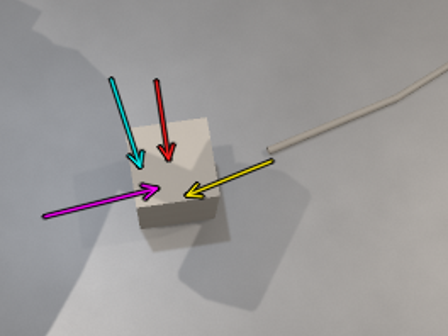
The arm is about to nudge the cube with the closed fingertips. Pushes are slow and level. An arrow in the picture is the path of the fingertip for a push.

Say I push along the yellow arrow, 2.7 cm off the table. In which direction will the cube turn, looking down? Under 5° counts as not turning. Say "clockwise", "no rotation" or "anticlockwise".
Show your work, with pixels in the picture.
The push goes from [271, 161] to [187, 195].
In the picture, it goes mostly left.
The center of mass is at [172, 175]. Projected to the push's height, it's at [172, 167].
The push's line passes below the center of mass.
Pushing left, below the center of mass, turns it clockwise.
Answer: clockwise
